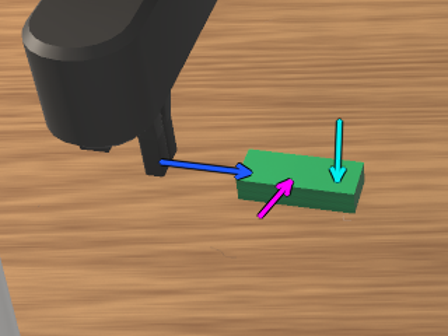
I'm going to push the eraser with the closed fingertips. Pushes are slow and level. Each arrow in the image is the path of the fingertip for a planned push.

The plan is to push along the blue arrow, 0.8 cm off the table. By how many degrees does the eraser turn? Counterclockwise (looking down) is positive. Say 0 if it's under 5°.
0
